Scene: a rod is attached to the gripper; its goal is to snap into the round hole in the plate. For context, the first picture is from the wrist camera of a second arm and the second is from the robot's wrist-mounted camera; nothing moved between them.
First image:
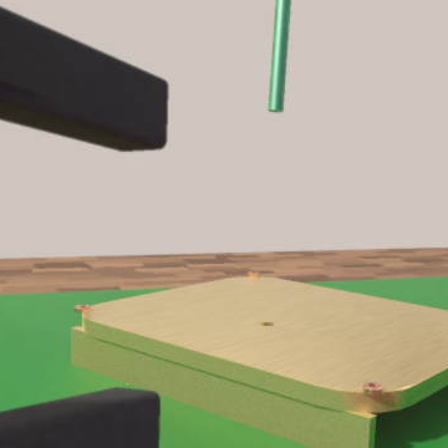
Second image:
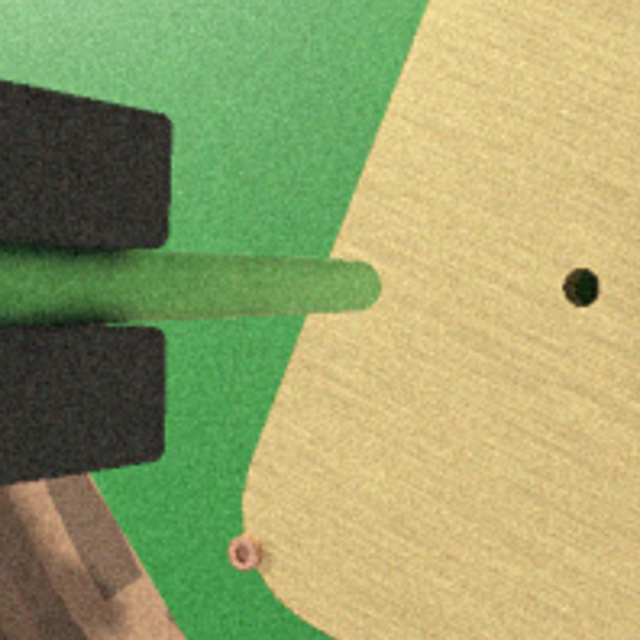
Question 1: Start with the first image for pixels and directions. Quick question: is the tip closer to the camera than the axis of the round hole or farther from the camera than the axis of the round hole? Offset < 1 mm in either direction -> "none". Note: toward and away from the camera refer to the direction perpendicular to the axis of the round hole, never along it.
none
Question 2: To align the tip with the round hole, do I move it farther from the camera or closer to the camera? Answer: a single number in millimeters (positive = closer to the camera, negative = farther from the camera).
0.0
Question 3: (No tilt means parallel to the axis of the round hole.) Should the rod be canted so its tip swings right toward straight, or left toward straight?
Right
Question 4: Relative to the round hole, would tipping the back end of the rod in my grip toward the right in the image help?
No
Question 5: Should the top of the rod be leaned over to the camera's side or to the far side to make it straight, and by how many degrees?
To the camera's side, 6 degrees.
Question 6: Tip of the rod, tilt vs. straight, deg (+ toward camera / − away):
6°
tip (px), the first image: (275, 111)
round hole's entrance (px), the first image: (266, 324)
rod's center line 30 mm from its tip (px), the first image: (282, 18)
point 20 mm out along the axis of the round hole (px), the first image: (269, 266)
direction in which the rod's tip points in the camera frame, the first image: [-0.07, 1.00, 0.07]
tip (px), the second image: (357, 286)
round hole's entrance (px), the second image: (581, 287)
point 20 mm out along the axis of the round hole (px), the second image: (535, 287)
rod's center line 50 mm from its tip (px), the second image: (96, 285)
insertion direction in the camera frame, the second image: [0.43, 0.01, 0.90]
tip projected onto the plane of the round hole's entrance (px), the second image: (581, 287)
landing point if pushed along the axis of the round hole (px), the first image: (266, 324)
